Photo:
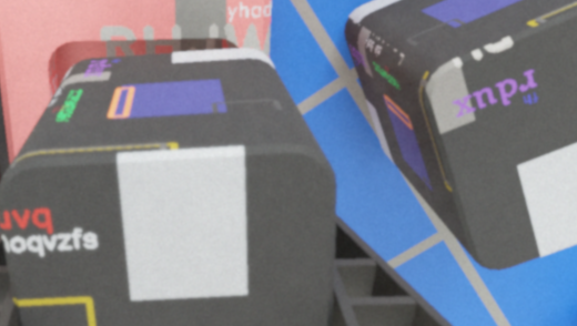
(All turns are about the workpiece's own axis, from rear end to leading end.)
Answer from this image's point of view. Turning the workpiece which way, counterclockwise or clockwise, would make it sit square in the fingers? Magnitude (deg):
Clockwise, 2°

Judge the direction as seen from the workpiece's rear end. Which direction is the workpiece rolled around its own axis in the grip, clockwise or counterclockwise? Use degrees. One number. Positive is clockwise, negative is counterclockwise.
-2

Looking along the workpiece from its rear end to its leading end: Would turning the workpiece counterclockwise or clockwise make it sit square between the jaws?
Clockwise

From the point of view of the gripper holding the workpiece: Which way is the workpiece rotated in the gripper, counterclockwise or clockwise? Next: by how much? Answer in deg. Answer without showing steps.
Counterclockwise, 2°
